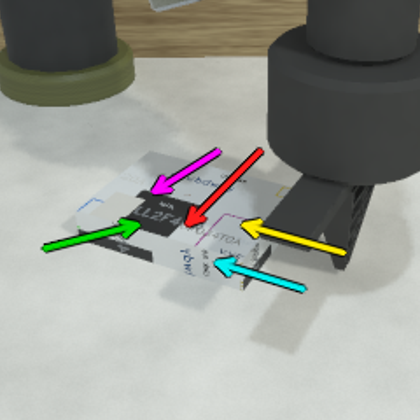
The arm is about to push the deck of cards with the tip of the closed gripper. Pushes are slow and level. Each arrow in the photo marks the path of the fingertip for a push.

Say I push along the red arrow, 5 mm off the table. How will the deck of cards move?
It slides along with almost no turn.
